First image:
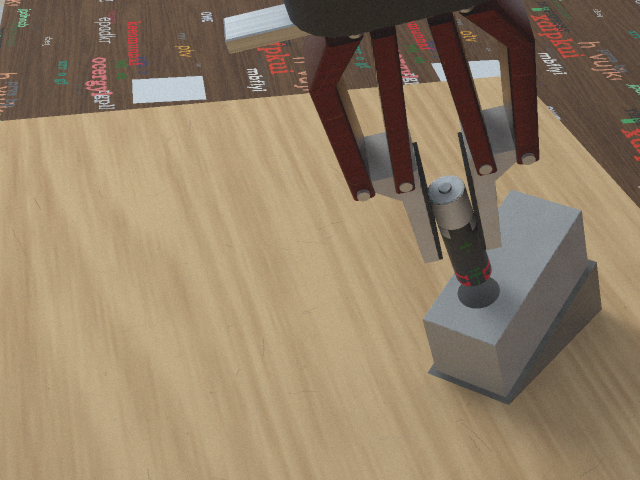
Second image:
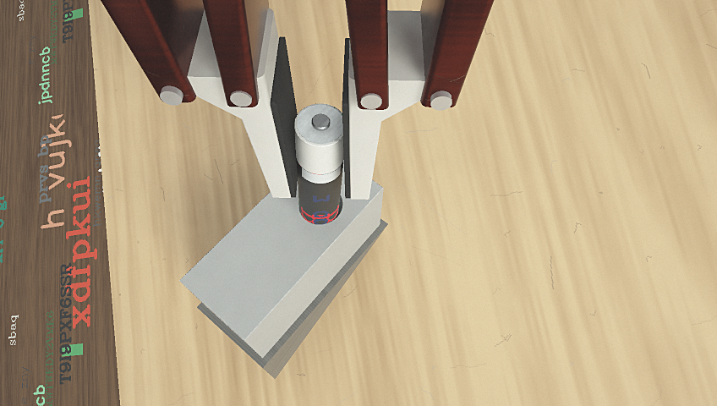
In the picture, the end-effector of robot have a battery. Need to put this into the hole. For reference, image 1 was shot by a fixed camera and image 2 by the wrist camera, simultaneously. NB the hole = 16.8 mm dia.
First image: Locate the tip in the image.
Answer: (474, 272)

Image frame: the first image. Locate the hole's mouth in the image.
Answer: (478, 291)

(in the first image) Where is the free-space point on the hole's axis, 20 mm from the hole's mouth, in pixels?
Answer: (471, 259)

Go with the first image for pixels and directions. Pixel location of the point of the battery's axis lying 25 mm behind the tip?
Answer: (460, 232)

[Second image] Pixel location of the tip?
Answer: (319, 207)

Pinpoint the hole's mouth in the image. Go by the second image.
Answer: (320, 204)

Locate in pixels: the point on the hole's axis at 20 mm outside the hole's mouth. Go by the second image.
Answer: (316, 177)

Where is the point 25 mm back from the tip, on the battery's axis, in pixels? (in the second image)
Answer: (319, 171)

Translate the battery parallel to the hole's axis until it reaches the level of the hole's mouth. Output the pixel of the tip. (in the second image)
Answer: (320, 215)

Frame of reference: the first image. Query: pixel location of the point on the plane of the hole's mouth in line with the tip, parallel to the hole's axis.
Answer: (476, 283)

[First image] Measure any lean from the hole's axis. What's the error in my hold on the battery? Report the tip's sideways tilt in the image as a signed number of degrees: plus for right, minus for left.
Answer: 4°

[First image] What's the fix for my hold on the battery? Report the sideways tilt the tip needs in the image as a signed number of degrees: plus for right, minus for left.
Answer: -4°

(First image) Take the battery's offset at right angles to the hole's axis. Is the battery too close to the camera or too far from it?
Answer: Too far
